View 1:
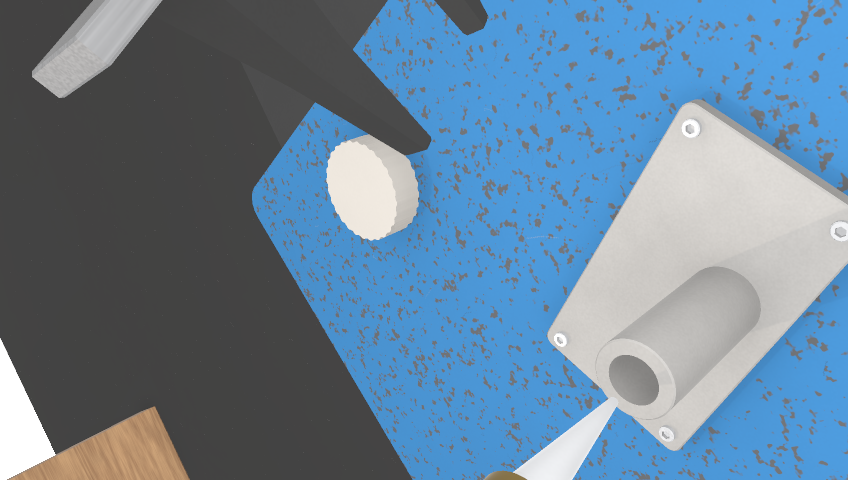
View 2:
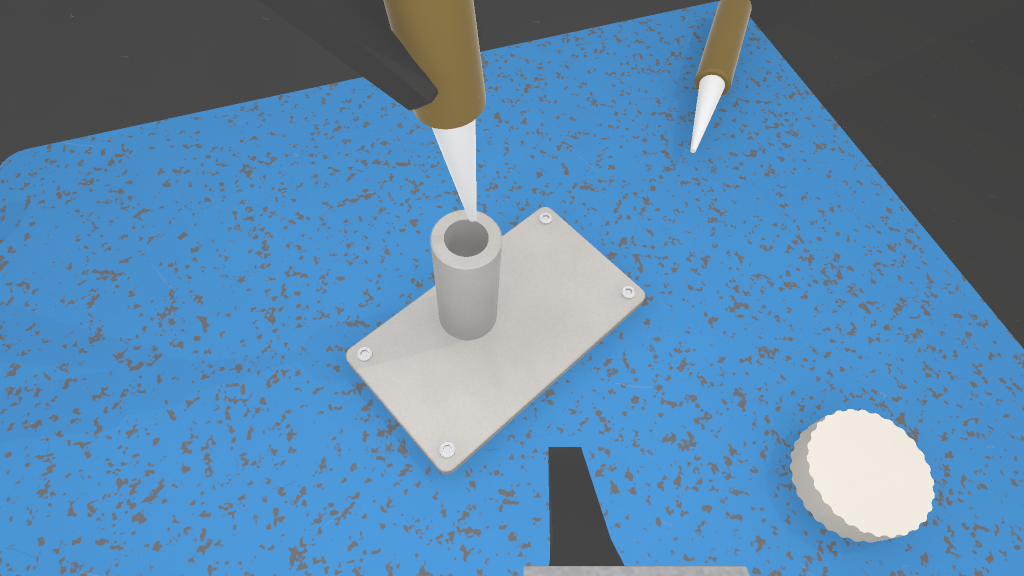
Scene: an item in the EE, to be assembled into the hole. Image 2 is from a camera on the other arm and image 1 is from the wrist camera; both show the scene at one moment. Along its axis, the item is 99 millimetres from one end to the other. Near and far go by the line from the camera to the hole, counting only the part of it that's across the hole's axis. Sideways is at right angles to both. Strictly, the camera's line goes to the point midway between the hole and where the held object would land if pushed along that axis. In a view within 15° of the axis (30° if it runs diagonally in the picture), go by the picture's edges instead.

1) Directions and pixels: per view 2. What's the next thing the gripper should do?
Tilt the item's back end 7° right, pivoting on its tip. Shift the item 1.8 mm left and 1.8 mm closer to the camera. Then push it straight in.
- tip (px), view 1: [613, 401]
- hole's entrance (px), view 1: [633, 380]
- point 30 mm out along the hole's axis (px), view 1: [557, 446]
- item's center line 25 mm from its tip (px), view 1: [560, 460]
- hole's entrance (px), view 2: [466, 237]
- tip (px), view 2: [472, 218]
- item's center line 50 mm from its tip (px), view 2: [443, 72]
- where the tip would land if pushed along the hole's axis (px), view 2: [472, 232]
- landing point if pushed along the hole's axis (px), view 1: [629, 387]
